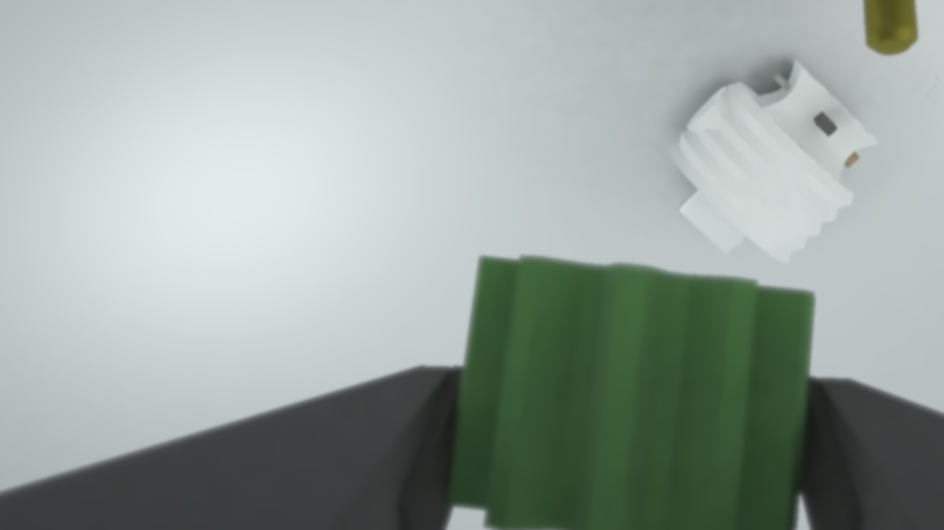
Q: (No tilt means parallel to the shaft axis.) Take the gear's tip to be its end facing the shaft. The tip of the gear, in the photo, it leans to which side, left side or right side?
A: right
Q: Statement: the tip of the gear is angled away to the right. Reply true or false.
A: true
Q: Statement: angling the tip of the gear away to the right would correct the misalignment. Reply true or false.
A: false
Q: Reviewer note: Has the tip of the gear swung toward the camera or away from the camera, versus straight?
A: The tip has swung 8° toward the camera.
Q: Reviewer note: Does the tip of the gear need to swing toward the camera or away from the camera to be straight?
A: The tip needs to swing 8° away from the camera.
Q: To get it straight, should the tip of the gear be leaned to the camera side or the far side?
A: Lean it 8° to the far side.
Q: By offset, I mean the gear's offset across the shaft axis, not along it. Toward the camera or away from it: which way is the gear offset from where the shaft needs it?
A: Toward
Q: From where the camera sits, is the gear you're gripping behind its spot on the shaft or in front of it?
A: In front
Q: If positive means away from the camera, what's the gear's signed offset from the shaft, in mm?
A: -5.3 mm
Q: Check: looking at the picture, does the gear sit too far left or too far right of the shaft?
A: Too far left
